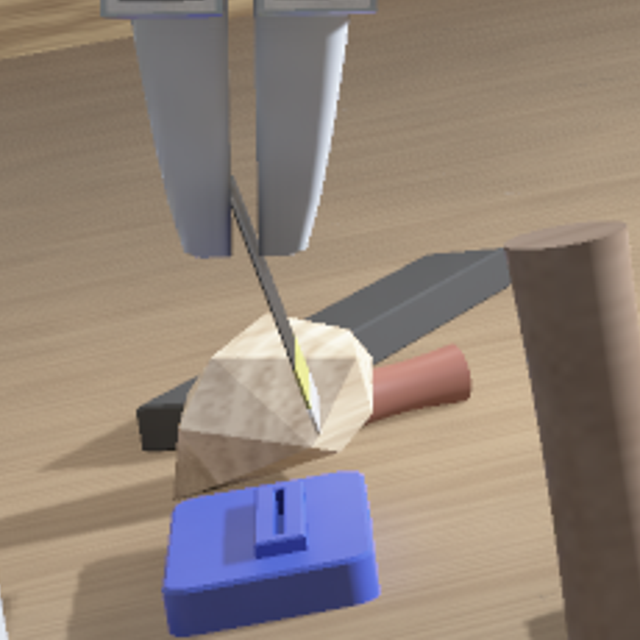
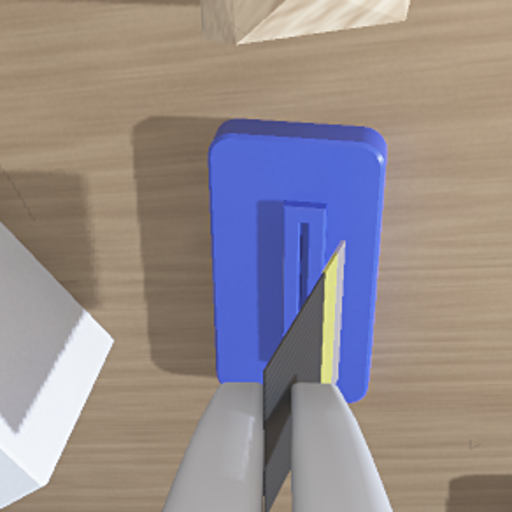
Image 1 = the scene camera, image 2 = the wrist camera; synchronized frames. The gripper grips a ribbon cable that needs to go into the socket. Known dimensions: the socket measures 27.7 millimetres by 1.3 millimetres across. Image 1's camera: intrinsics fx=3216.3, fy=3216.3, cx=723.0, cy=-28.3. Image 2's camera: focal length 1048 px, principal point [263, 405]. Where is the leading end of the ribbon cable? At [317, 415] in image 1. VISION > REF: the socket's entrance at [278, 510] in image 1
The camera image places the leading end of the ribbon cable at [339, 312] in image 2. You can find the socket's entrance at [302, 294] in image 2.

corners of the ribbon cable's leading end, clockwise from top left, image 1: [314, 397], [318, 396], [320, 433], [316, 435]
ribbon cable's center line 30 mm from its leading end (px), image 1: [245, 224]
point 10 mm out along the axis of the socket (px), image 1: [267, 443]
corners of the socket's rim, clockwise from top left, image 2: [300, 224], [307, 224], [304, 358], [297, 357]
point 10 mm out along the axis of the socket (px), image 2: [294, 326]
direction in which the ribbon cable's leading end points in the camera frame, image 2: [0.34, -0.59, 0.73]
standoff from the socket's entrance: 11.7 mm
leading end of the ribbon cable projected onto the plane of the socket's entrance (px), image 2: [346, 274]
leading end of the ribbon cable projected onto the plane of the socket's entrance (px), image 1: [330, 493]

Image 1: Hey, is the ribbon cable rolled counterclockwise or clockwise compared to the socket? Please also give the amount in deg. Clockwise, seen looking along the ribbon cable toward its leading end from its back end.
0°

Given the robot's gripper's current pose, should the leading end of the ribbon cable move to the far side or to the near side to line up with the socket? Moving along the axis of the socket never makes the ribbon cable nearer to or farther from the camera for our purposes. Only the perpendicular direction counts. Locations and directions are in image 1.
near side

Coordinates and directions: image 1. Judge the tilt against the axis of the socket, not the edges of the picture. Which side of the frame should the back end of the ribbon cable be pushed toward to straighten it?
Right

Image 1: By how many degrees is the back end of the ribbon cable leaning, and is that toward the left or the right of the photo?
11°, toward the left.
